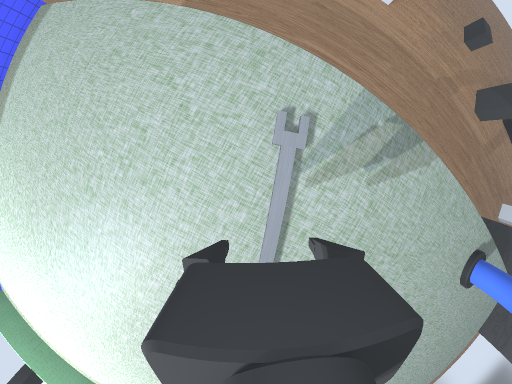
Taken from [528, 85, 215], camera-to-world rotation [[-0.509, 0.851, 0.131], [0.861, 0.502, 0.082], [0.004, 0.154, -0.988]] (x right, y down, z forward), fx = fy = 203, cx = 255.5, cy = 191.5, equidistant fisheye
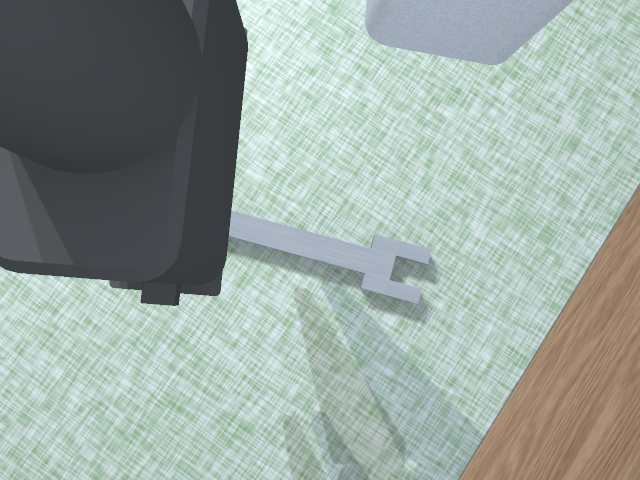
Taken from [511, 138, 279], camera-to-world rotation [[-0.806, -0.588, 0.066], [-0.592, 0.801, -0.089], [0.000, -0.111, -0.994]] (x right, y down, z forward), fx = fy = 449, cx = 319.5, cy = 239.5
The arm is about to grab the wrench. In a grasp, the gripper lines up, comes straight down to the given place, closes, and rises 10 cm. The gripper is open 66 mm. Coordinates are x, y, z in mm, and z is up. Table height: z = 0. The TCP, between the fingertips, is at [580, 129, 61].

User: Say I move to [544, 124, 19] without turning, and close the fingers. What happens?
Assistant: The fingers miss it, and close on air.

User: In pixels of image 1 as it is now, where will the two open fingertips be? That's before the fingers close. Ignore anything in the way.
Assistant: [247, 195] and [313, 194]

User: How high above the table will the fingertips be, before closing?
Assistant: 19 mm
